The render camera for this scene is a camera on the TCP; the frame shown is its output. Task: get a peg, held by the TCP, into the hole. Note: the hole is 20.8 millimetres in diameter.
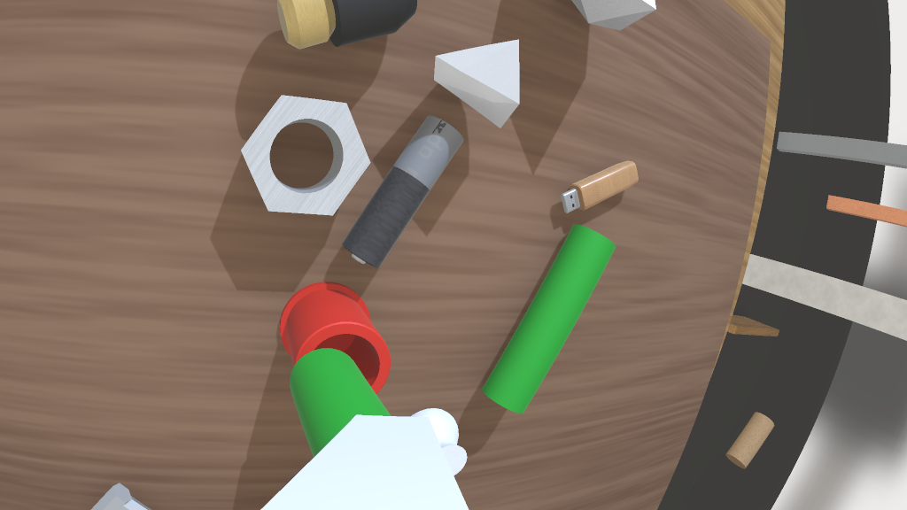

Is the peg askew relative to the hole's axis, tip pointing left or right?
left
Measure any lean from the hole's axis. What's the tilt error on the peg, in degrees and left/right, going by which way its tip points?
3° left
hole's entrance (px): [344, 368]
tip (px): [324, 381]
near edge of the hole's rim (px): [331, 336]
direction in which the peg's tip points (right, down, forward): [-0.46, -0.20, 0.86]
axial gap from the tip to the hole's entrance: 2 mm
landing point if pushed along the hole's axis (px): [323, 377]
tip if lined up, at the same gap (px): [345, 371]
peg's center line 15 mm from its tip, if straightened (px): [335, 409]
